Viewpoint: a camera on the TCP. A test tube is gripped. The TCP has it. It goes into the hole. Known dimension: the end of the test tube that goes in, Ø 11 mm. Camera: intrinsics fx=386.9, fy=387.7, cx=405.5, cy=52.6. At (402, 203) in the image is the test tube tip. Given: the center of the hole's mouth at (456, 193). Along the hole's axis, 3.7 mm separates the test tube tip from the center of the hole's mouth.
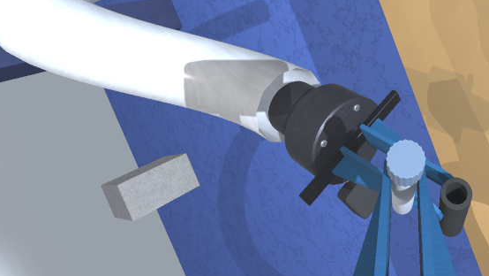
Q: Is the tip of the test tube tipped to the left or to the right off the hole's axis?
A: left
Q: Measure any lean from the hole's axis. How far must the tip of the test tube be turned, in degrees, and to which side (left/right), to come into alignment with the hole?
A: 4 degrees, right
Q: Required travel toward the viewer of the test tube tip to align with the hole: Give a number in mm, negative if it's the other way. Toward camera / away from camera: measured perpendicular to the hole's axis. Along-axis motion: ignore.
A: -8.3
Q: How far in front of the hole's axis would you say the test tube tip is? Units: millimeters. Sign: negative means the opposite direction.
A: 8.3
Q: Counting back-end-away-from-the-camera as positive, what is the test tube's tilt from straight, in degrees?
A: -5 degrees
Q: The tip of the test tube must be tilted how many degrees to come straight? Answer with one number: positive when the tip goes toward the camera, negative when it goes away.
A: +5°
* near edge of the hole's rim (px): (456, 204)
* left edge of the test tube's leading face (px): (393, 203)
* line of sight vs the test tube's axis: 10°
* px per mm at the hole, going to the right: 1.8
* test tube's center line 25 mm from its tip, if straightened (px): (399, 188)
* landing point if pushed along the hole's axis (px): (402, 205)
